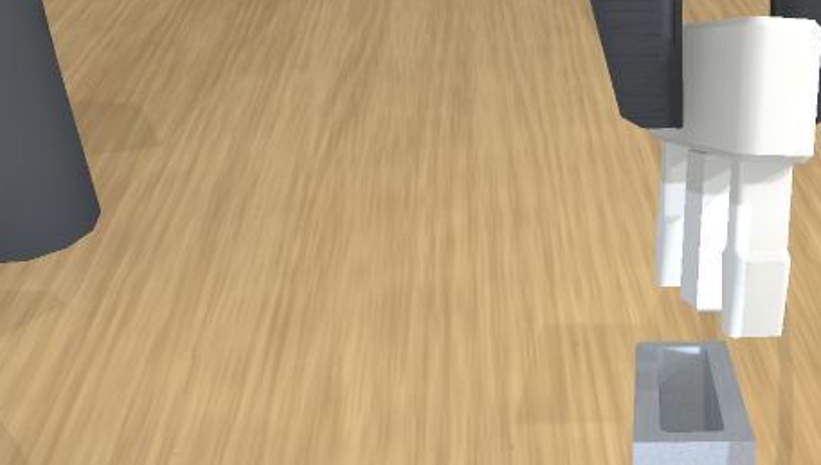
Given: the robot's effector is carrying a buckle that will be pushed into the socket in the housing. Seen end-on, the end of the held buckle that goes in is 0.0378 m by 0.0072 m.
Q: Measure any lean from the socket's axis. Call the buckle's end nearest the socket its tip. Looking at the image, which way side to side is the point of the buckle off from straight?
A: Left

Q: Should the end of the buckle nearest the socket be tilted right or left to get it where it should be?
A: right

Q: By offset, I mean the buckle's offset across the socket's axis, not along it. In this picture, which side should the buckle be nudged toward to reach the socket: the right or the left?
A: It should be nudged toward the left.

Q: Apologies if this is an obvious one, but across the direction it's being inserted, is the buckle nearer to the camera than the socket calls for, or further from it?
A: further

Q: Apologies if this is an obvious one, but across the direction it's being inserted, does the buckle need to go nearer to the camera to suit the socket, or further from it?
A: nearer
